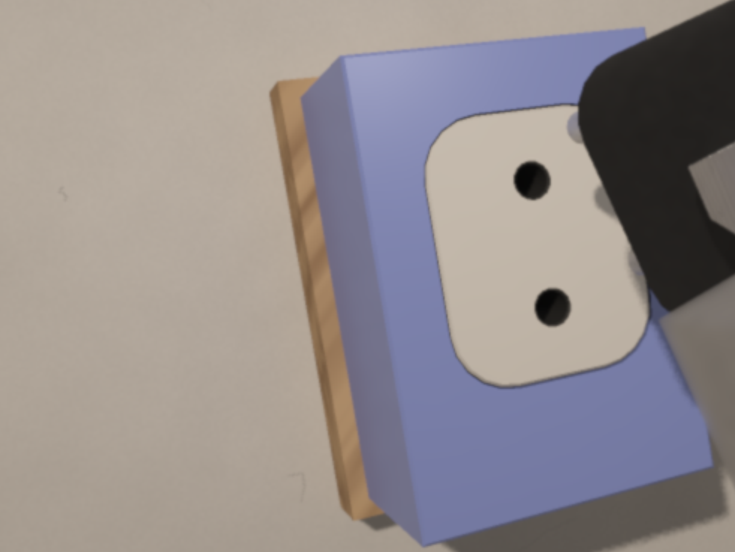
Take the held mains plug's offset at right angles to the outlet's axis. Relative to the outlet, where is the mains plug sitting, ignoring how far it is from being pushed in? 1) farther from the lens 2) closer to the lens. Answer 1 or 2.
1
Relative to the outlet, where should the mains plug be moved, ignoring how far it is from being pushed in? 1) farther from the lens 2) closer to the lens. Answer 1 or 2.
2
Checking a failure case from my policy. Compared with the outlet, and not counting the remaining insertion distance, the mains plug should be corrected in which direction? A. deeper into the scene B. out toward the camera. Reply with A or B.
B
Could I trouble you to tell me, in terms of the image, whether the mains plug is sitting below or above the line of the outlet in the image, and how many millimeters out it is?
Above, 5.6 mm
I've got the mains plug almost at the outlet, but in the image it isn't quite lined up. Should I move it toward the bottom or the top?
bottom
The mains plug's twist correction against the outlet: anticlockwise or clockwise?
The twist correction is clockwise.
